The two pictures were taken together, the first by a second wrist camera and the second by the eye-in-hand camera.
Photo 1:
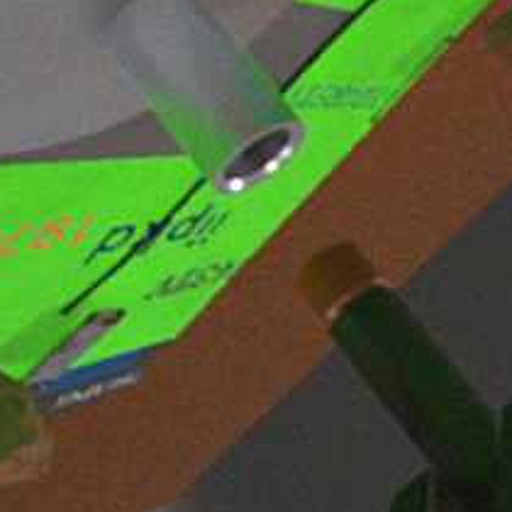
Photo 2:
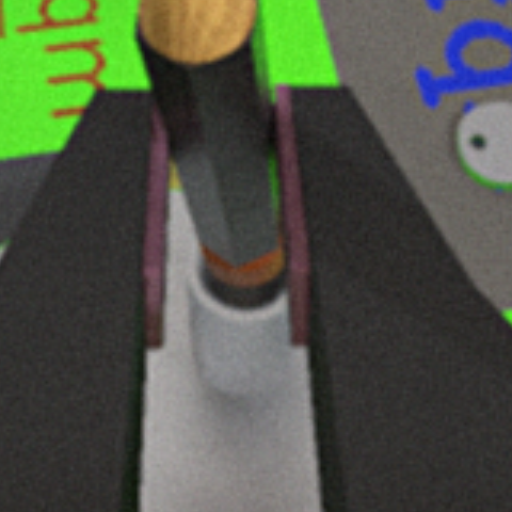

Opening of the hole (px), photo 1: (260, 158)
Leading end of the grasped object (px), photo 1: (324, 264)
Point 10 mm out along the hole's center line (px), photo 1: (301, 210)
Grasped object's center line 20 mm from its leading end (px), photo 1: (410, 372)
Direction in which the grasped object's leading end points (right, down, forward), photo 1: [-0.62, -0.73, 0.29]
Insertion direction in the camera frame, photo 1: [-0.62, -0.78, 0.11]
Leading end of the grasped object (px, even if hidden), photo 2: (245, 244)
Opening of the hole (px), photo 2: (245, 264)
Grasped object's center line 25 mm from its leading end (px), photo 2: (231, 174)
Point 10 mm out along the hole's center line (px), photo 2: (246, 230)
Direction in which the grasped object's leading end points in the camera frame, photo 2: [0.08, 0.50, 0.86]
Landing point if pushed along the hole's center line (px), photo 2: (244, 313)
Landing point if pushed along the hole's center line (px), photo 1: (238, 153)

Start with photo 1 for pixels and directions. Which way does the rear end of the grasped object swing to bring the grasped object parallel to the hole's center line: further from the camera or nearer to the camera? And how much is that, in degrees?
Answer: Further, 11 deg

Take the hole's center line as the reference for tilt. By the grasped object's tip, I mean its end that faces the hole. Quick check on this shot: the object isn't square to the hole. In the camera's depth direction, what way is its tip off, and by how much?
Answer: Away from the camera, 11°

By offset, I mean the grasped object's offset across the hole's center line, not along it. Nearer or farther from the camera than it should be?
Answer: nearer

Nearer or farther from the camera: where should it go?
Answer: farther

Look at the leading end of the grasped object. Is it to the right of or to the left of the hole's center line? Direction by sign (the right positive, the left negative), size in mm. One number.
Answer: -2.1

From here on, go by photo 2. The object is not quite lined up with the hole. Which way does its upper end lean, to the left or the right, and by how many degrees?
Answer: To the left, 4°

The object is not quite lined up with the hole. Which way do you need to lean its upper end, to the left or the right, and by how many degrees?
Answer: To the right, 4°
